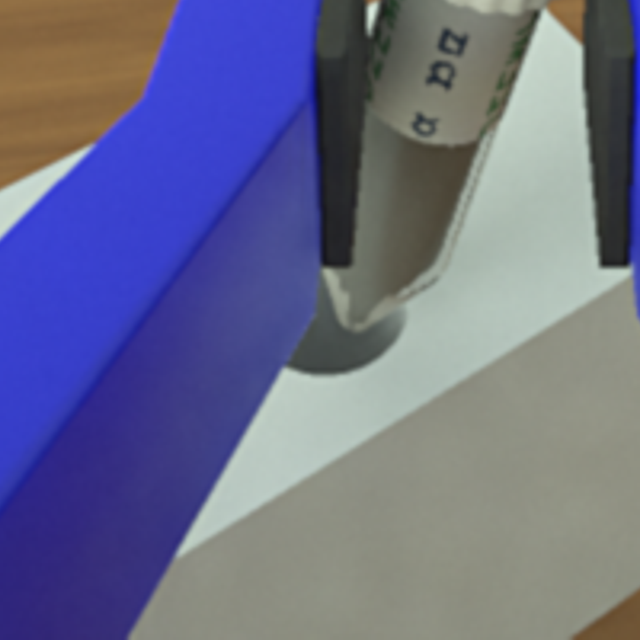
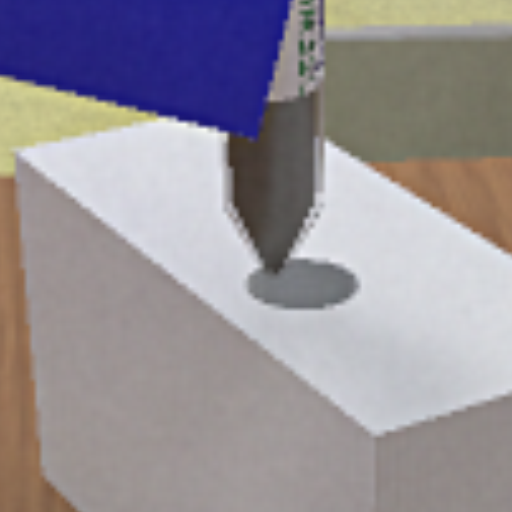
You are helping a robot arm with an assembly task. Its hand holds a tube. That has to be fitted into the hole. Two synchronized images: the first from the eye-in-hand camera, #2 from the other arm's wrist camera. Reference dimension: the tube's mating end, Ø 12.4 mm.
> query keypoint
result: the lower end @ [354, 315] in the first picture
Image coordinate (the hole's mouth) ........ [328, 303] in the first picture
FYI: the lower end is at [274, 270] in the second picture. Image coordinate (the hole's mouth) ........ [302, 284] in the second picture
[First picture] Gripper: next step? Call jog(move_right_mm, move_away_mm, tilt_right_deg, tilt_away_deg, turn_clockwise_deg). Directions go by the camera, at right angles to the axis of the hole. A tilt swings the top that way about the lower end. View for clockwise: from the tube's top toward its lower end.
jog(-2.3, 3.7, -14, 0, 0)
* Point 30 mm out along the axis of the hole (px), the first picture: [315, 74]
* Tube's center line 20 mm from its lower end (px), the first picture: [405, 165]
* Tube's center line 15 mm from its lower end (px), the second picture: [272, 175]
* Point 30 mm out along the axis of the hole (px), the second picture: [301, 59]
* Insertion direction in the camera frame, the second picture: [-0.03, 0.83, 0.56]
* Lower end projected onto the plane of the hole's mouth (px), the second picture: [274, 292]
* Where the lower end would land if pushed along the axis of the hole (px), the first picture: [355, 337]
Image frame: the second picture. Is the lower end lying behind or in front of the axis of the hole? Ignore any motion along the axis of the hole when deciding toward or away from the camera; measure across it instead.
In front
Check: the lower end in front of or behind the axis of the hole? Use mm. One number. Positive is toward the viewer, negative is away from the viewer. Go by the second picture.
2.4
